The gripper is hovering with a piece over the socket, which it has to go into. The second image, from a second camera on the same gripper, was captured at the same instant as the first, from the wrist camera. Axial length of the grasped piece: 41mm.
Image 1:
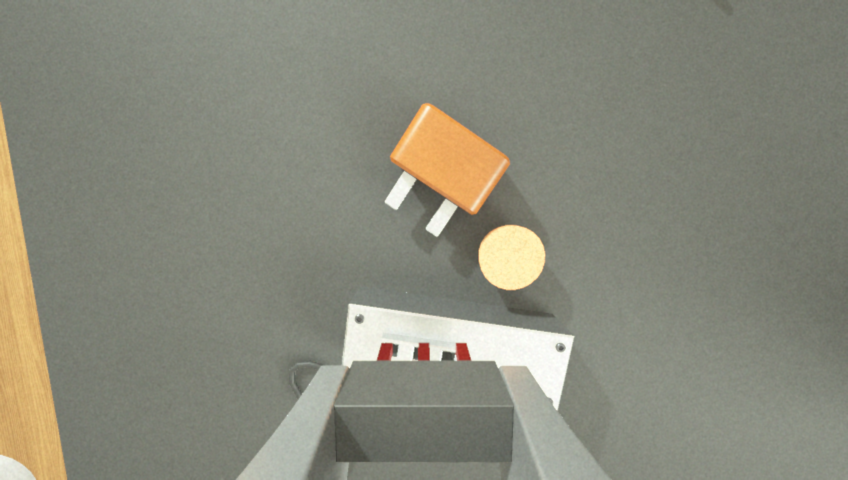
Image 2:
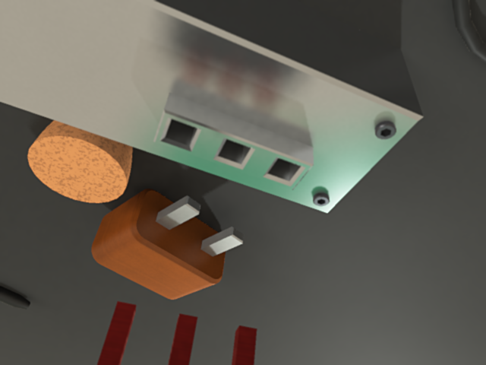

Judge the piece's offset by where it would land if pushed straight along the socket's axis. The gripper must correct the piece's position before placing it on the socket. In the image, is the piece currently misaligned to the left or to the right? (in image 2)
To the left
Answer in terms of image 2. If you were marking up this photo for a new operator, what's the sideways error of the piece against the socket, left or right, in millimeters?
Left, 3.8 mm
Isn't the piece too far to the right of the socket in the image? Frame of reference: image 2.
No
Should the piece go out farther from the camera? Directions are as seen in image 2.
No
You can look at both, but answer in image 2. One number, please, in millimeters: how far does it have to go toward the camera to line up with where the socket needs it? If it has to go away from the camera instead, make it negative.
+17.5 mm
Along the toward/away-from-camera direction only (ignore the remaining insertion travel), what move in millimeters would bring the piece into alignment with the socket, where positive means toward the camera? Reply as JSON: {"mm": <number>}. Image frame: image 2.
{"mm": 17.5}
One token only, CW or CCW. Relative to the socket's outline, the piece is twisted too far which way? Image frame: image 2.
CCW
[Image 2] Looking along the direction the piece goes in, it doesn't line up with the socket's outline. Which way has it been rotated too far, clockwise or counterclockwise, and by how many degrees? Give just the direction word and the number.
counterclockwise 8
